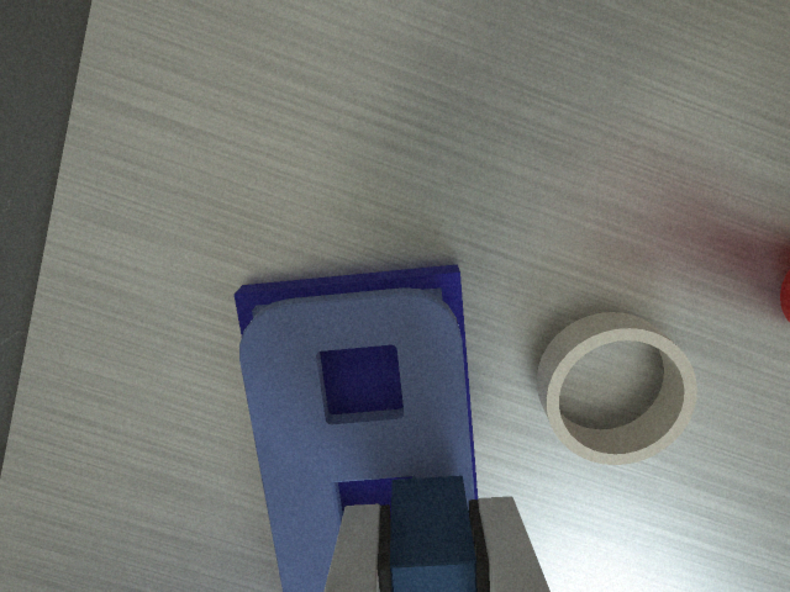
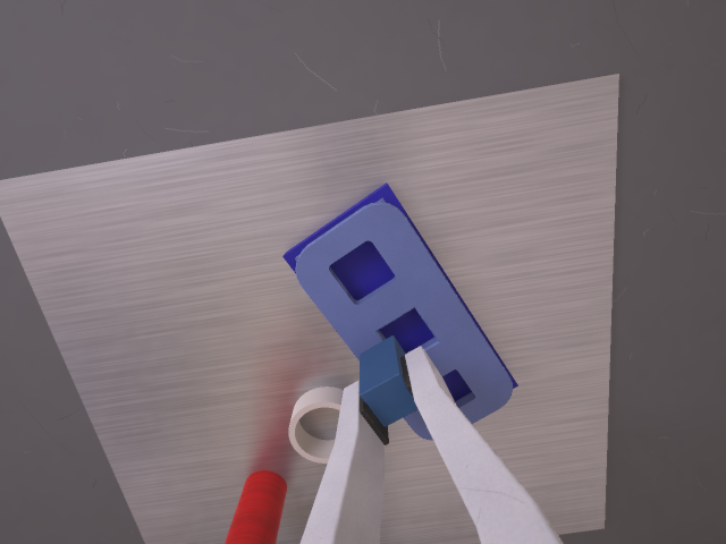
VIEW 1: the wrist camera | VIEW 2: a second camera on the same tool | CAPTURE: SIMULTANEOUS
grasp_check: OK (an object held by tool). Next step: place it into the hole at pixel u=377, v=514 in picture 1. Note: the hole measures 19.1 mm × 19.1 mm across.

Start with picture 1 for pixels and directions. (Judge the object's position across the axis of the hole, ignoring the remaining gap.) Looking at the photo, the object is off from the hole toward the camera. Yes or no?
Yes

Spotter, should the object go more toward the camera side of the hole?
No

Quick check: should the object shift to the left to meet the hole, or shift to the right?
It should shift to the left.

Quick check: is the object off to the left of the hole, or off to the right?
It's off to the right.

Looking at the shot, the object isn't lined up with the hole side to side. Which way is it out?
Right

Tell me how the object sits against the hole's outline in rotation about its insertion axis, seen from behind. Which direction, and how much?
Clockwise, 2 degrees
